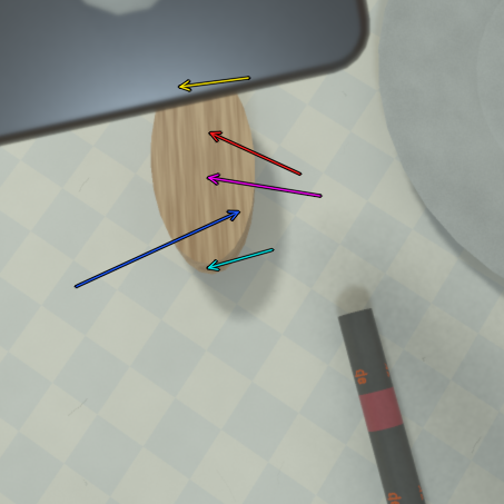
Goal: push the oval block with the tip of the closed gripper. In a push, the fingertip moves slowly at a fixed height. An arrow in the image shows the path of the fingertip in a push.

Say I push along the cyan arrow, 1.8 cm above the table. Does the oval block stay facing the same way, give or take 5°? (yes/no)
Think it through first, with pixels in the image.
The push goes from (272, 249) to (208, 267).
In the image, it goes mostly left.
The center of mass is at (204, 170).
The push's line passes below the center of mass.
Pushing left, below the center of mass, turns it clockwise.
Answer: no
